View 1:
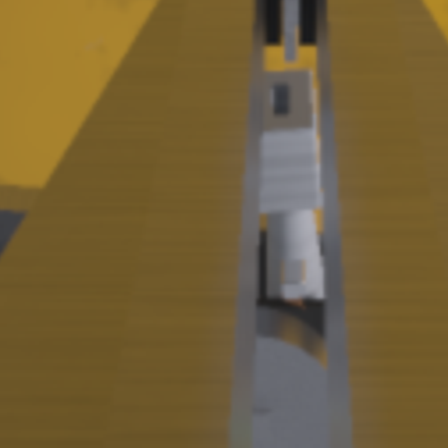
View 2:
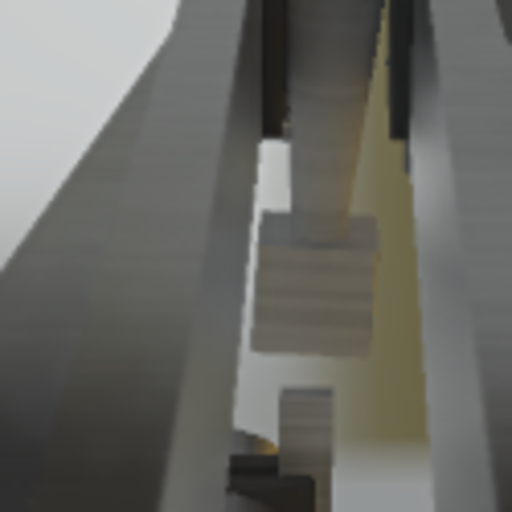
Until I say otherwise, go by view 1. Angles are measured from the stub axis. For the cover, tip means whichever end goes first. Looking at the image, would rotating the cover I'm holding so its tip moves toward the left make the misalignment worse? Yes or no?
Yes

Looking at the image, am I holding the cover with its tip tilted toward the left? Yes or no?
Yes

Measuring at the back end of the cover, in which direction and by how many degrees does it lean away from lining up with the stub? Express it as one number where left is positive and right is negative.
-4°

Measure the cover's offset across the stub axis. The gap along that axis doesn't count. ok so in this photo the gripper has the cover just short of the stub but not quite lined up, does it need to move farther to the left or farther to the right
farther to the right

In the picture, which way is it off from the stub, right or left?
left

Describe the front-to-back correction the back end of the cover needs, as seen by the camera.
Leaning toward the camera

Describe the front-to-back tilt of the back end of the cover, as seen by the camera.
Leaning away from the camera
